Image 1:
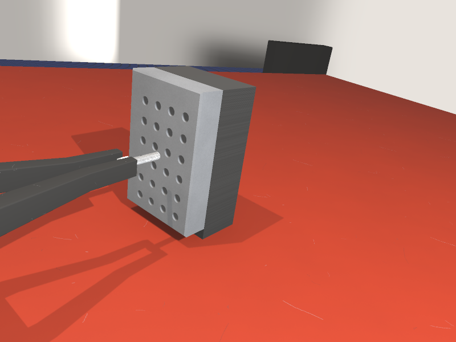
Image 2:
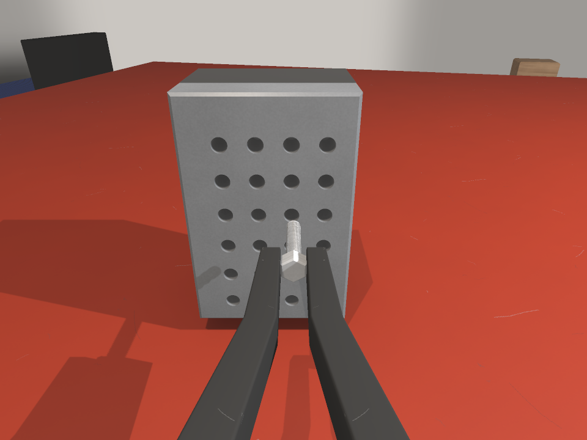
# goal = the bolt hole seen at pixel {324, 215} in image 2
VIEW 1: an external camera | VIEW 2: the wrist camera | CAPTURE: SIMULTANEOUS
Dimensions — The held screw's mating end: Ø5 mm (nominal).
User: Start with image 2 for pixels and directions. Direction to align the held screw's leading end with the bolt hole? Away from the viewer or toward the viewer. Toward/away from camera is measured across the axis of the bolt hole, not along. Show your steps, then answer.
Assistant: Image 2: leading end at [293, 226], bolt hole at [324, 215]
Image 1: leading end at [157, 155], bolt hole at [181, 159]
Let g be the gap along the axis, d the offset away from image 2's camera, and s the offset to the right in image 2
s ≈ -11.6 mm
In image 2 it looks 2.2 mm out along the axis: 0.48 g + 0.88 d + 0.07 s = 2.2
In image 1 it looks 13.0 mm out along the axis: 0.76 g + 0.29 d - 0.59 s = 13.0
Solving: g = 8.6 mm, d = -1.3 mm
Answer: Away
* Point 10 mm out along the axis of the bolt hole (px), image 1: [168, 163]
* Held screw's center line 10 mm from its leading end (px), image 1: [144, 158]
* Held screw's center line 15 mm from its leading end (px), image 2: [293, 249]
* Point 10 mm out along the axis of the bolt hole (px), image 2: [326, 228]
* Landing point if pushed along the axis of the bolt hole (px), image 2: [293, 214]
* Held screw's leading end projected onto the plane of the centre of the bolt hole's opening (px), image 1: [168, 153]
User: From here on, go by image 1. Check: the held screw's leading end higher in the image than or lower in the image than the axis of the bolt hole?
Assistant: Higher
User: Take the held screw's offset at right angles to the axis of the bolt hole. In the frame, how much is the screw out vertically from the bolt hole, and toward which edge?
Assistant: 6.1 mm, toward the top edge
